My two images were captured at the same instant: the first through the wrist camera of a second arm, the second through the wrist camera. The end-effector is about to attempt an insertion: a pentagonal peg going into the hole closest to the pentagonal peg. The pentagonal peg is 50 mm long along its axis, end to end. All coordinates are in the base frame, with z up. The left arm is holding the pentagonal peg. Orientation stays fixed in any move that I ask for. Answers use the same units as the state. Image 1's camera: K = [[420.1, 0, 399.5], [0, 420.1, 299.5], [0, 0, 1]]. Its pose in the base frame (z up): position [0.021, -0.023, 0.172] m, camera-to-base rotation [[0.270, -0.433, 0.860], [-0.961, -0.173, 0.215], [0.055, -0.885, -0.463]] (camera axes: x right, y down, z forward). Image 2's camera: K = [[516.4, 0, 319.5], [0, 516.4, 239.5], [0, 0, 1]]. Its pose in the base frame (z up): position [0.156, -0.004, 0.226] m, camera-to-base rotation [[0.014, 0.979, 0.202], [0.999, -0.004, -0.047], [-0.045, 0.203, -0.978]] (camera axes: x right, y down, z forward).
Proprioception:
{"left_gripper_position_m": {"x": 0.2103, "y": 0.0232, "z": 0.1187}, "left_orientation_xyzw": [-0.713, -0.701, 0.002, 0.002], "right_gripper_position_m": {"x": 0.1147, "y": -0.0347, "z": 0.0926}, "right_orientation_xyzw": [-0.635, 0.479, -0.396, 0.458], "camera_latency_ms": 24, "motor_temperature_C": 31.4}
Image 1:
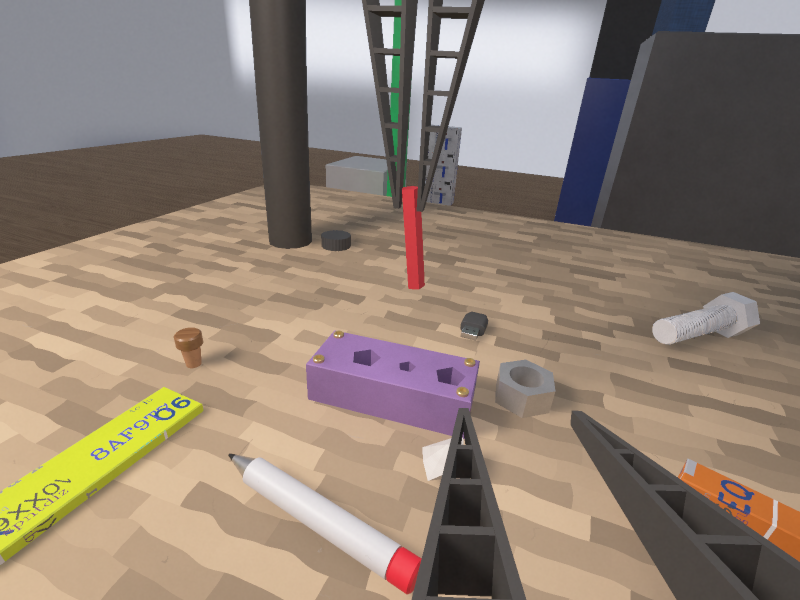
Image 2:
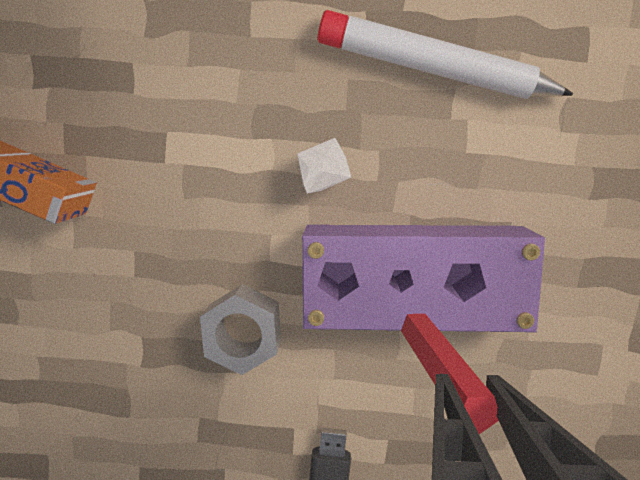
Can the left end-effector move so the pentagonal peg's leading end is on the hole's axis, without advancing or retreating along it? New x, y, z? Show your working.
Now at {"x": 0.2103, "y": 0.0232, "z": 0.1187}
Move by {"x": 0.0010, "y": 0.0014, "z": 0.0000}
x: 0.2103 + 0.0010 = 0.2113
y: 0.0232 + 0.0014 = 0.0246
z: 0.1187 + 0.0000 = 0.1187
Answer: {"x": 0.2113, "y": 0.0246, "z": 0.1187}
